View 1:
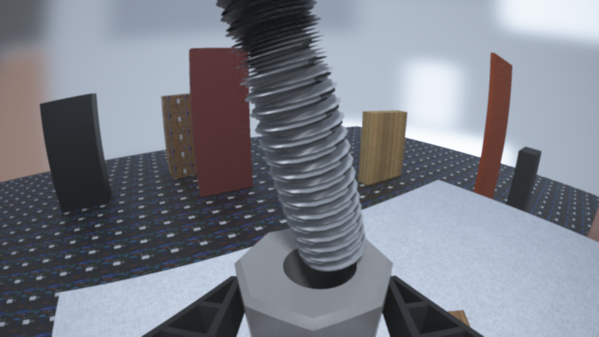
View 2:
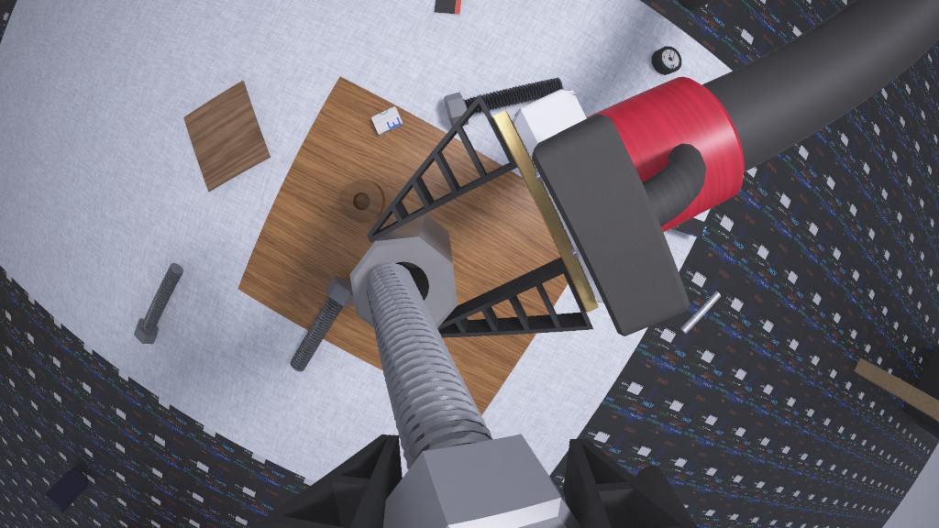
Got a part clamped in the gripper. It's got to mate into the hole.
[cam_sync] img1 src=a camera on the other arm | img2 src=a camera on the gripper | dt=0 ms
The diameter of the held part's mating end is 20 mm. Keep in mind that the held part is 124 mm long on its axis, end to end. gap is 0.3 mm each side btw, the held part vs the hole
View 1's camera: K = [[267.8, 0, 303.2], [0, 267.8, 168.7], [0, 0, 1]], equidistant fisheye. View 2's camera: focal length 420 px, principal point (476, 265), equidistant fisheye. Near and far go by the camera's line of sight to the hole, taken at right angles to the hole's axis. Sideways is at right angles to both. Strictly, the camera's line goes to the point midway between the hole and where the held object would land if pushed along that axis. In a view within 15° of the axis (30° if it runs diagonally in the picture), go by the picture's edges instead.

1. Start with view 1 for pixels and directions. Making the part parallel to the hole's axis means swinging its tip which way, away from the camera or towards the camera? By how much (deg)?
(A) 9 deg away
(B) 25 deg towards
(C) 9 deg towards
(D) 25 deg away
C
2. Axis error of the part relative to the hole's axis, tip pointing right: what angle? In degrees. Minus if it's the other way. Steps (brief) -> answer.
Tip at (333, 247)
50 mm back along its center line: (285, 69)
If it were straight, that would be at (336, 62)
The difference has a component of 49.3 px left
At about 4.53 px/mm, that's 49.3 / 4.53 = 10.9 mm
Its tail end leans asin(10.9 / 50) = 13° that way, so its tip points right
=> 13
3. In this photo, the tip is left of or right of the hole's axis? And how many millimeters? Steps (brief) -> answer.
Tip at (333, 247), hole at (320, 264)
Gap along the axis ≈ 2.6 mm
Pushed straight in, it lands at (332, 254)
Its miss has a component of 12.6 px right
Scale that way ≈ 3.49 px/mm
Offset = 12.6 / 3.49 = 3.6 mm
=> Right, 3.6 mm
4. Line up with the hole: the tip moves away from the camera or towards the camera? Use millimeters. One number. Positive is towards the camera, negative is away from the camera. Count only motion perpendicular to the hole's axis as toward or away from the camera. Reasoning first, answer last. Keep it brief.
View 1: tip at (333, 247), hole at (320, 264)
View 2: tip at (389, 284), hole at (404, 286)
Let g be the gap along the axis, d the offset away from view 1's camera, and s the offset to the right in view 1
s ≈ 3.6 mm
In view 1 it looks 4.8 mm out along the axis: 0.78 g + 0.63 d - 0.02 s = 4.8
In view 2 it looks -5.9 mm across the axis (right is positive): -0.75 d - 0.67 s = -5.9
Solving: g = 2.5 mm, d = 4.7 mm
=> 4.7
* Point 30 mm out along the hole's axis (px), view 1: (321, 160)
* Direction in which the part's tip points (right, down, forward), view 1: [0.25, 0.87, 0.43]
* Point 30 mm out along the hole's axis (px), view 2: (397, 310)
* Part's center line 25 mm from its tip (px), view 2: (398, 312)
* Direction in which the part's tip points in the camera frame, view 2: [-0.31, -0.35, 0.88]
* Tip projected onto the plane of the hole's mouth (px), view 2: (390, 283)
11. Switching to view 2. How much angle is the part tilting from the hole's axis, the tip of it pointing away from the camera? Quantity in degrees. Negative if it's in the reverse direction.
-2
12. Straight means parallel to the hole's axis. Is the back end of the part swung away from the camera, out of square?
Yes
